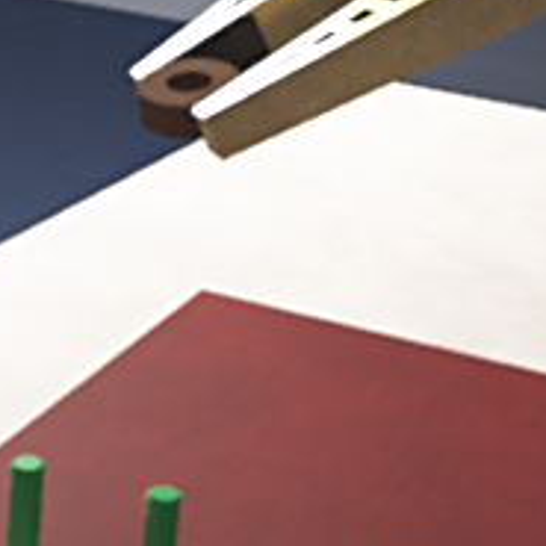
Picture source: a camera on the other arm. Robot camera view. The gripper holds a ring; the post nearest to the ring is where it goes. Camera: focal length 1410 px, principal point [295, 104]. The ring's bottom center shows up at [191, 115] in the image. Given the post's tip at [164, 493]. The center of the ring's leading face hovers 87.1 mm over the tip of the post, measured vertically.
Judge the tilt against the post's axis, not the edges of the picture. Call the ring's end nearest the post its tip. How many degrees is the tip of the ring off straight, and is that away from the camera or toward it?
13°, away from the camera
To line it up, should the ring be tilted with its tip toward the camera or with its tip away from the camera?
Tilt it 13° with its tip toward the camera.
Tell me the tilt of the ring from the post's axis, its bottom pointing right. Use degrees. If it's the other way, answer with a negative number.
8
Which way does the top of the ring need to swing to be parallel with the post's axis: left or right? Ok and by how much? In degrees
Right, 8°
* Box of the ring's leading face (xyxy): [140, 91, 243, 140]
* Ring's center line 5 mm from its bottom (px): [190, 93]
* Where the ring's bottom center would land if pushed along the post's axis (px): [157, 490]
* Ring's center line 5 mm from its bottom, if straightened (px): [194, 92]
